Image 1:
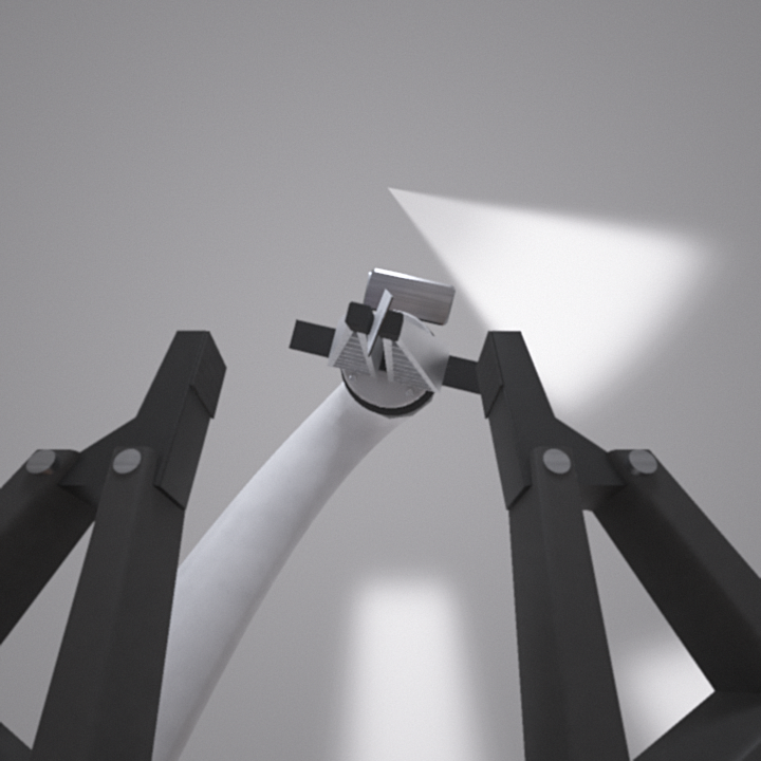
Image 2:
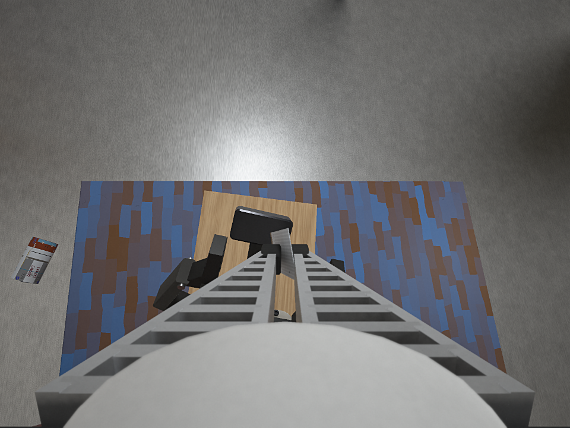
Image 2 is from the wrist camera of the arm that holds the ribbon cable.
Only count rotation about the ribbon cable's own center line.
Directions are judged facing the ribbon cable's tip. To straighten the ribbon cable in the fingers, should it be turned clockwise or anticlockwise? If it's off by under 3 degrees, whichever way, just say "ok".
Anticlockwise
